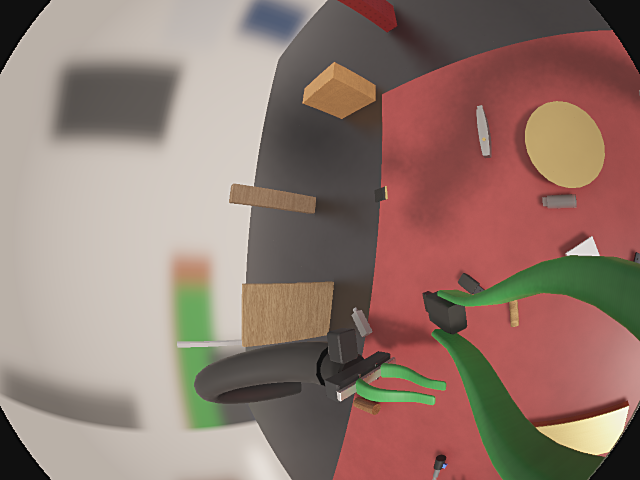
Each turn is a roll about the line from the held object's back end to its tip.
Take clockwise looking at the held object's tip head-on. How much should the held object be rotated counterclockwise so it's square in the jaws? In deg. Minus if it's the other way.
19

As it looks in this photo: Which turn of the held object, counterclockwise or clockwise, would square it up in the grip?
clockwise
